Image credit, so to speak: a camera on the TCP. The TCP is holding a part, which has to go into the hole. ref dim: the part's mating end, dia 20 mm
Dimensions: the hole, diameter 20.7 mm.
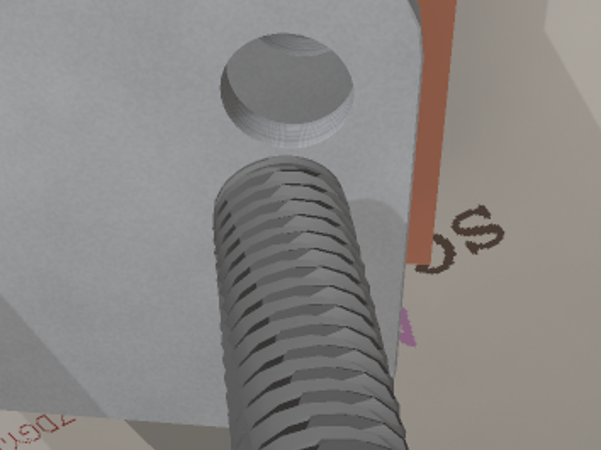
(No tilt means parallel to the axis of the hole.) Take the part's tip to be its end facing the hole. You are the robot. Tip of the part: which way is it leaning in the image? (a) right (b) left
b
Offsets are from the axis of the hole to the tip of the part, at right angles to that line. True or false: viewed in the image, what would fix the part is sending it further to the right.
False
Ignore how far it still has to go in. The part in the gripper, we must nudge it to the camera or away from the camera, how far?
To the camera, 10 mm.
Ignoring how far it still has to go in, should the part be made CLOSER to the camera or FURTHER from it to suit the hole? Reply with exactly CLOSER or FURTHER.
CLOSER
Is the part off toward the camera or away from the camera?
away from the camera
